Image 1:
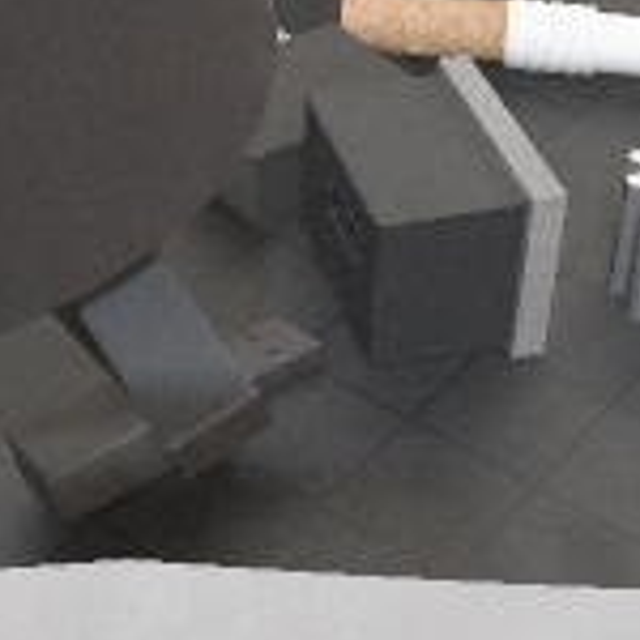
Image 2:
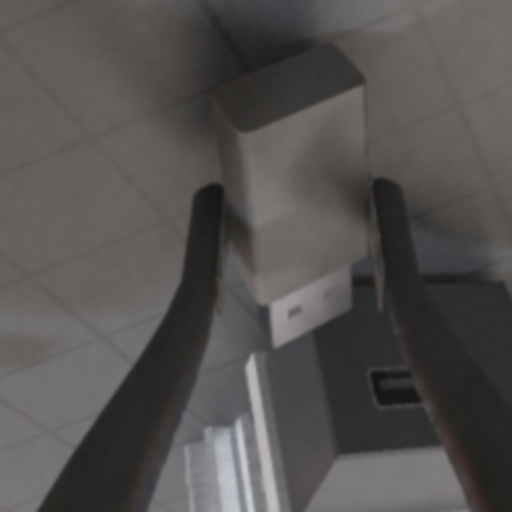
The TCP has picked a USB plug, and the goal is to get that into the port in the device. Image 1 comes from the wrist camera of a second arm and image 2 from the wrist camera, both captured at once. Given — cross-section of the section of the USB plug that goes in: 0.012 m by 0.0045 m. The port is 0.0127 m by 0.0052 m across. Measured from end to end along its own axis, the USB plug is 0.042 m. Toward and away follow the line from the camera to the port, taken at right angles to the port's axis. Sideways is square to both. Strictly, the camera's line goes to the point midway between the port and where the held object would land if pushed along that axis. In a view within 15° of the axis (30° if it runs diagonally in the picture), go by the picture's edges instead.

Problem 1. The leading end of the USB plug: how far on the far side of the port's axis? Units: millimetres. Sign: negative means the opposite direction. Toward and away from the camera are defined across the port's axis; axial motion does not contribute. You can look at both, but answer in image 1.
-11.0

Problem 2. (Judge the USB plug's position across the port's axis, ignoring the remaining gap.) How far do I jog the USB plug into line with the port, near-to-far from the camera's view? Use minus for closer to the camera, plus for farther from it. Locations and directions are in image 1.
+11.0 mm

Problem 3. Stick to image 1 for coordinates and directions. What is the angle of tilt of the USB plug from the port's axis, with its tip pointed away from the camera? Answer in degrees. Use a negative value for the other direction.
9

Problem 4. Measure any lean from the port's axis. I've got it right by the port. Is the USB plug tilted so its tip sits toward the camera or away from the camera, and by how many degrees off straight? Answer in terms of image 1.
Tip away from the camera, 9°

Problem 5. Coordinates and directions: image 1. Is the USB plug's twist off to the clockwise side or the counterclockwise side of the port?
counterclockwise

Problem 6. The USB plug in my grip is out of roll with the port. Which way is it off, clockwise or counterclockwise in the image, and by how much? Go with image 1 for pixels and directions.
Counterclockwise, by 17°.

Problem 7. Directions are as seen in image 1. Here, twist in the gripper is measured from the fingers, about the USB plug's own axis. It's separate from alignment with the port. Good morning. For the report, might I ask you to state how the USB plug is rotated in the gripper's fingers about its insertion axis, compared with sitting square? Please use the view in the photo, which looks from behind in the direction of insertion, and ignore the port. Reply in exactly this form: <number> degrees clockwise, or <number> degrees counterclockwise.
27 degrees counterclockwise

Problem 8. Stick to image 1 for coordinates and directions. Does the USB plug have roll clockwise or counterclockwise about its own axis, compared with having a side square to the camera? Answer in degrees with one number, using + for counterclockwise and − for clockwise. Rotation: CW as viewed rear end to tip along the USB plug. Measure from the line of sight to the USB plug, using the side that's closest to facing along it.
-30
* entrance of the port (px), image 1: [344, 221]
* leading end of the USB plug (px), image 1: [302, 341]
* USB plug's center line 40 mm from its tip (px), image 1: [44, 471]
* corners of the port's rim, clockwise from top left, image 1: [332, 182], [358, 233], [357, 262], [331, 210]
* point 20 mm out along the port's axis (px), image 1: [210, 242]
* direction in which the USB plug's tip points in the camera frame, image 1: [0.87, -0.41, 0.27]
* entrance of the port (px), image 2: [414, 385]
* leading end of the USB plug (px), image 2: [306, 316]
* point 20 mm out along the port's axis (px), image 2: [463, 309]
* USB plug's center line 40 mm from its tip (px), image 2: [289, 96]
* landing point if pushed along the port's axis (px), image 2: [284, 360]
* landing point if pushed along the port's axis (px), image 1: [382, 327]

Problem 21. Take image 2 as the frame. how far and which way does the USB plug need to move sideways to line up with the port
17.2 mm right
